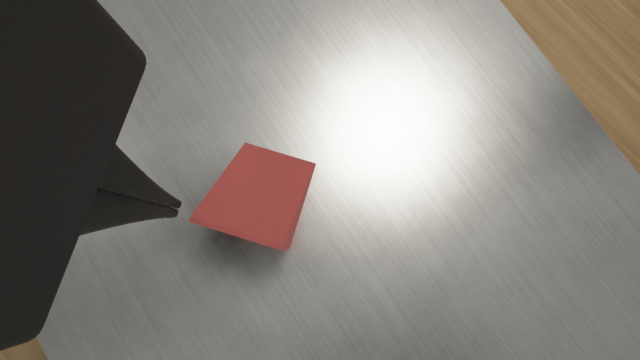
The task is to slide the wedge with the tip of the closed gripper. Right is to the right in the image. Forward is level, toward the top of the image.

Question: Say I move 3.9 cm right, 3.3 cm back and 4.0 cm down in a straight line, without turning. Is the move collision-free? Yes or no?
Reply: No
